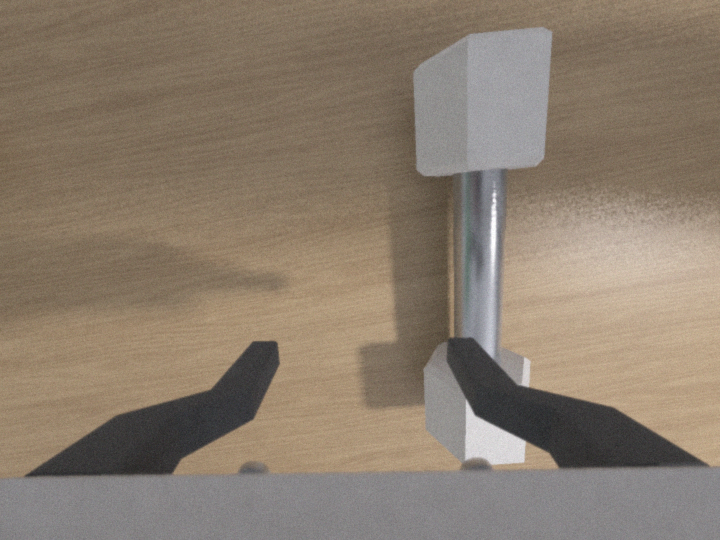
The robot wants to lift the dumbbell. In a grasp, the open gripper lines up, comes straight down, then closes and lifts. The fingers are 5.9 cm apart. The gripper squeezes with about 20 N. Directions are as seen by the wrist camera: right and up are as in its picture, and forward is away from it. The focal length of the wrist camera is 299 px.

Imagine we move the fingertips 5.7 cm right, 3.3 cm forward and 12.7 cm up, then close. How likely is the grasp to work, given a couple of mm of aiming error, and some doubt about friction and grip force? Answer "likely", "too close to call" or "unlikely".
unlikely
